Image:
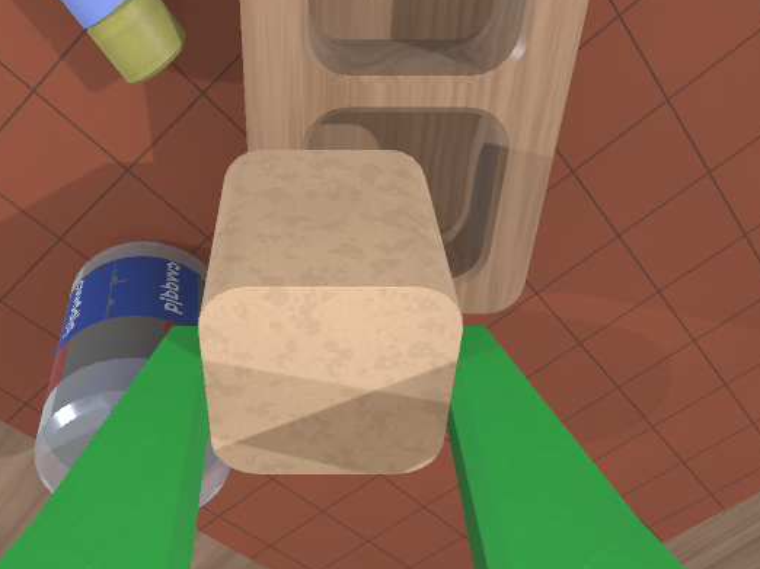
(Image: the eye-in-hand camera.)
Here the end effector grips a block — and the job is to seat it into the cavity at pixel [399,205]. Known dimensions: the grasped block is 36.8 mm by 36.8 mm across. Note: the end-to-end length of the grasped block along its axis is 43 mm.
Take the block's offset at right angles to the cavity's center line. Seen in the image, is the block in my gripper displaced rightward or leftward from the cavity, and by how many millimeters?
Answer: Leftward, 15.6 mm
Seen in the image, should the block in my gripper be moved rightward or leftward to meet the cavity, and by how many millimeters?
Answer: Rightward, 15.6 mm
